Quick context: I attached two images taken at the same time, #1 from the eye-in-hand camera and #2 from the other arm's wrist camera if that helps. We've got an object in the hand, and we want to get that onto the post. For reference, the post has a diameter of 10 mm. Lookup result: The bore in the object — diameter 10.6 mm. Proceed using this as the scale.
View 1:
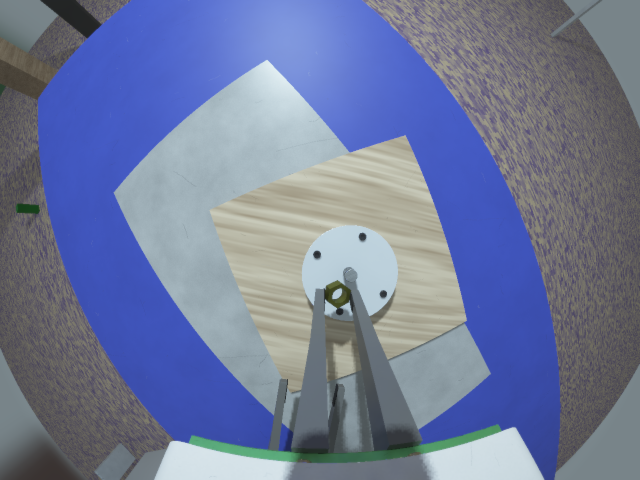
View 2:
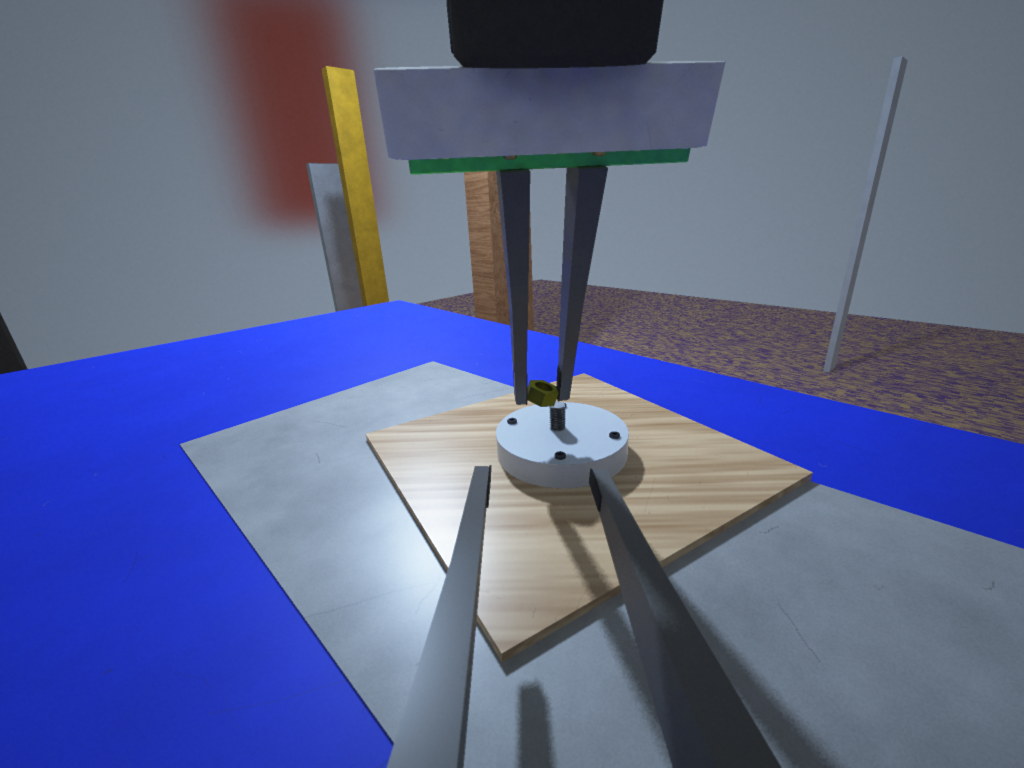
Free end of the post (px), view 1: [351, 276]
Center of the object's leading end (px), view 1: [335, 292]
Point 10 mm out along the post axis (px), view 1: [353, 278]
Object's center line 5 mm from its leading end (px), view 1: [337, 294]
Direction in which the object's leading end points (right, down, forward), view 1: [-0.31, -0.13, 0.94]
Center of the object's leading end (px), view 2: [539, 399]
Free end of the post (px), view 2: [557, 404]
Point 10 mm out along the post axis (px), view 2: [556, 389]
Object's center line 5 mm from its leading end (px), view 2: [542, 392]
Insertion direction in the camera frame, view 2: [0.05, 0.93, 0.37]
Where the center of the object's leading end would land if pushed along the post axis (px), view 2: [540, 414]
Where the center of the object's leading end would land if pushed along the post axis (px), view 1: [334, 289]
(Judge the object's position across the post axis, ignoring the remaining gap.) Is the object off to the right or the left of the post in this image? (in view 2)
The left
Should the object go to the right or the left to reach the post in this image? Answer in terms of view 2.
The right
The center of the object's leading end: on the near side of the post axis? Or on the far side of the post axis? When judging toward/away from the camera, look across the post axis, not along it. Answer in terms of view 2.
Near side
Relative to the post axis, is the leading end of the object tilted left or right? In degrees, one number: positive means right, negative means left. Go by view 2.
-18
